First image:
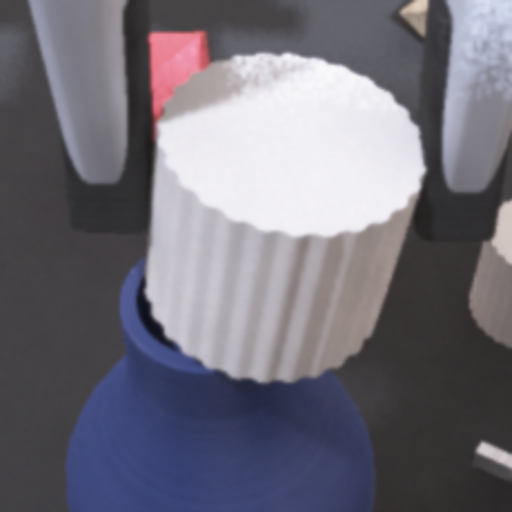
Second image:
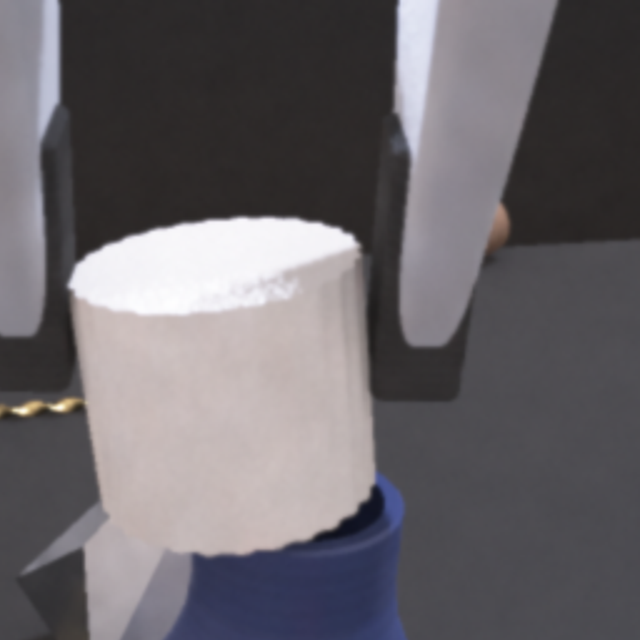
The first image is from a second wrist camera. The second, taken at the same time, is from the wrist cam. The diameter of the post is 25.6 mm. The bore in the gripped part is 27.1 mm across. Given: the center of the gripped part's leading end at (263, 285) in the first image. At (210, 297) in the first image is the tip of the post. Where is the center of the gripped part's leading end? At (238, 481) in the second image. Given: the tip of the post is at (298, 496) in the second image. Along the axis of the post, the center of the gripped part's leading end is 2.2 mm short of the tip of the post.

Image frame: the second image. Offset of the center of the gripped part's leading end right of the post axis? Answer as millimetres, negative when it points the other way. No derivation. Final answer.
-7.3

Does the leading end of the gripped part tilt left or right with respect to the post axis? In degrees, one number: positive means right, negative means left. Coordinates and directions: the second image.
7.2

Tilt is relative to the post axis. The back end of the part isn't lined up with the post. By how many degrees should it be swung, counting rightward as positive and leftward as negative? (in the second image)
+7.2°

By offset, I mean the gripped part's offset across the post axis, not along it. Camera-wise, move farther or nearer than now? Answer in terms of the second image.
Farther

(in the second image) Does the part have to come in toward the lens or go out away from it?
out
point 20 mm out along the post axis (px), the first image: (205, 193)
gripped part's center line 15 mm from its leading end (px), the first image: (278, 209)
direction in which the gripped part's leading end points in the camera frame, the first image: [-0.13, 0.75, 0.65]
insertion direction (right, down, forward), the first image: [0.00, 0.76, 0.65]
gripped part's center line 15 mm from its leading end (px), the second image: (225, 365)
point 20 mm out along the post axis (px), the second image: (307, 341)
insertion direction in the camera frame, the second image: [-0.01, 0.95, 0.32]
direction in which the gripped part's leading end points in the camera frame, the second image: [0.11, 0.94, 0.31]
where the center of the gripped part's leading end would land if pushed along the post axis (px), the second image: (237, 497)
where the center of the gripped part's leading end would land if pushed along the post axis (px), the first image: (263, 296)

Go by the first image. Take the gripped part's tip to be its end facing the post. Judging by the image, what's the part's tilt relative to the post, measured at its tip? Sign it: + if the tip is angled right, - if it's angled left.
-7.2°

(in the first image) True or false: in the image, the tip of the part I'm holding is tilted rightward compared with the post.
False
